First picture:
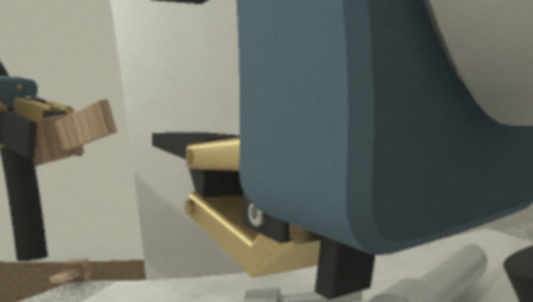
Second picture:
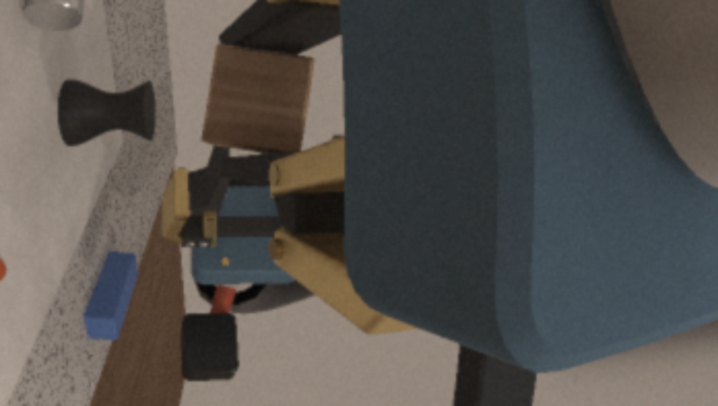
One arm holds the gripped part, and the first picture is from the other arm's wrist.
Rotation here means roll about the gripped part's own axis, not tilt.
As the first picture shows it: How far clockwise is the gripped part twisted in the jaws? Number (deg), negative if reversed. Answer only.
-10

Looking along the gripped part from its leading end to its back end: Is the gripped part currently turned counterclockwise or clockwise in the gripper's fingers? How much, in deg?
counterclockwise, 10°

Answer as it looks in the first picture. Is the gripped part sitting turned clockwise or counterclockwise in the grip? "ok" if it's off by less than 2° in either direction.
counterclockwise
